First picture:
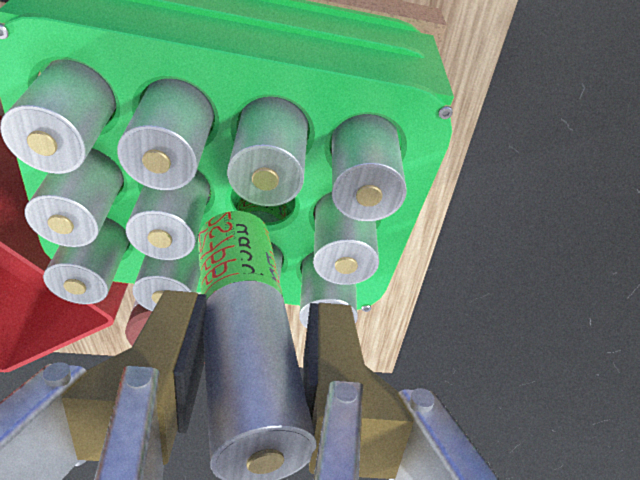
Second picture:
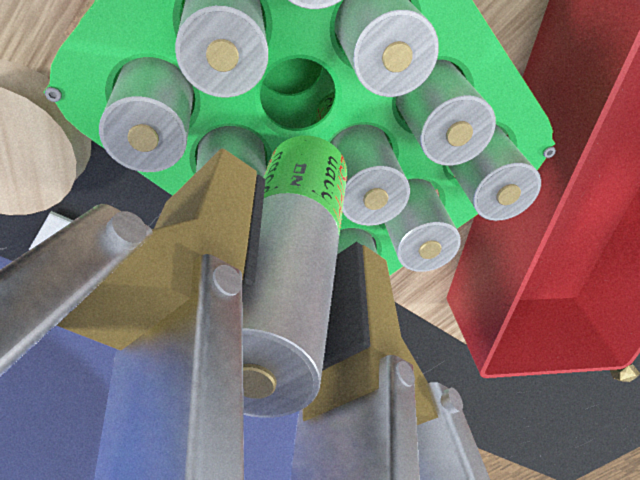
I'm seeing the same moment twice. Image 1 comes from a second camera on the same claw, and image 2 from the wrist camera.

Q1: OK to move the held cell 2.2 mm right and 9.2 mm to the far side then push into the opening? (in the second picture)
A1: No. That move goes the wrong way. Tilt the held cell's rear end 12.7 degrees right and 7.0 degrees to the far side, pivoting on its tip. Shift the held cell 2.2 mm right and 9.2 mm to the near side. Then guide it straight in.
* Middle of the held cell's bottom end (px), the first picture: [234, 238]
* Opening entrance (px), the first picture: [262, 204]
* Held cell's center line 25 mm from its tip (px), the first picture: [242, 297]
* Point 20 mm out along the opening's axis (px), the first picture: [256, 245]
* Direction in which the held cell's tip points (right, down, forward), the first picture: [-0.21, -0.62, 0.76]
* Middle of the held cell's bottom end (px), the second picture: [308, 171]
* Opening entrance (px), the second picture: [298, 98]
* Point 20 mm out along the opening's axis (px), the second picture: [306, 130]
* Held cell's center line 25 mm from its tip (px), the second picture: [294, 222]
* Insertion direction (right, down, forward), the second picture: [-0.14, -0.63, 0.76]
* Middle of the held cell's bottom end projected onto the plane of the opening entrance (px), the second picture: [298, 127]
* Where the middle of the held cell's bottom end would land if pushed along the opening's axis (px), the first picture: [244, 186]
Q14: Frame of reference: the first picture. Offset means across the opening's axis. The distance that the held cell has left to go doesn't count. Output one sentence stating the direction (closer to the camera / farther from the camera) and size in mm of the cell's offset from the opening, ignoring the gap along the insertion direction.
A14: The cell is 6.3 mm closer to the camera.
